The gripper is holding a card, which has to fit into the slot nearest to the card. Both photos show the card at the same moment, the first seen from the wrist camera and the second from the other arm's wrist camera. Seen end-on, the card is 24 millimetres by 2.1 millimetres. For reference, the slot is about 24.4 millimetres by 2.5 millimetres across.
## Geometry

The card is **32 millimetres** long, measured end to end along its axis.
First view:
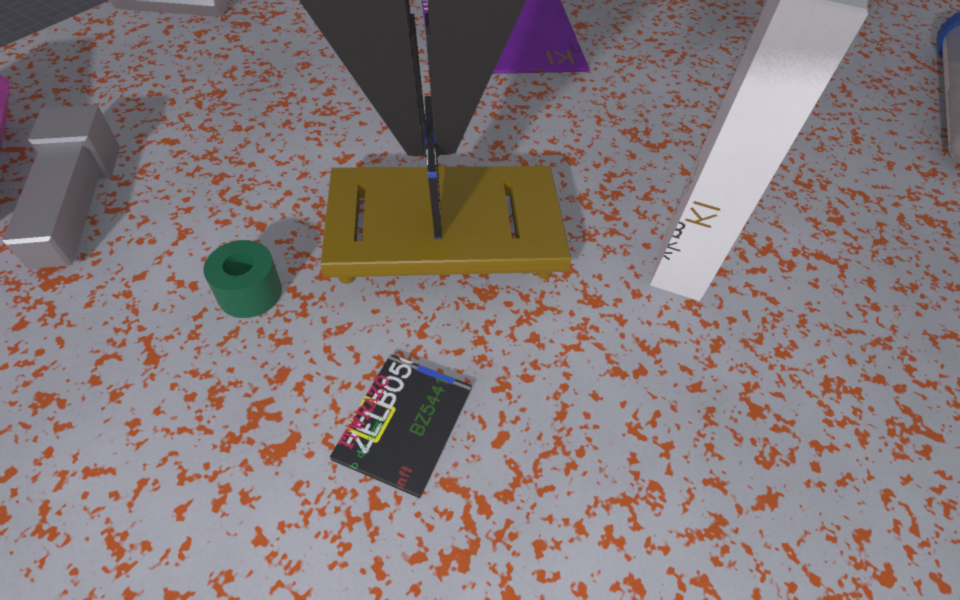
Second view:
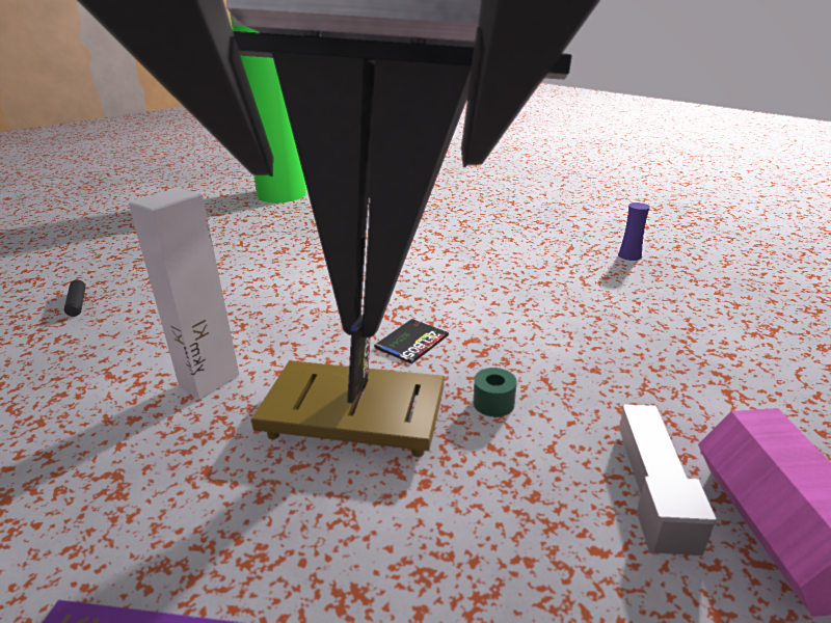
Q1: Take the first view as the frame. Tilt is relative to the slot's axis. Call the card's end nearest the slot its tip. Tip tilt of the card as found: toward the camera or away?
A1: As found, the tip is tilted 14° away from the camera.

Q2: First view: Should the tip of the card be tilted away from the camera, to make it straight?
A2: No

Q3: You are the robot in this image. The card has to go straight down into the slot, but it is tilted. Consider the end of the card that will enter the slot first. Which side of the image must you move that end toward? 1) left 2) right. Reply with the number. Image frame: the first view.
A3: 1

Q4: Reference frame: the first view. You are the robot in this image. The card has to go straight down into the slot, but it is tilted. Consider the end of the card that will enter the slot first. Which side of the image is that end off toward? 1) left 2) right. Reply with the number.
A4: 2
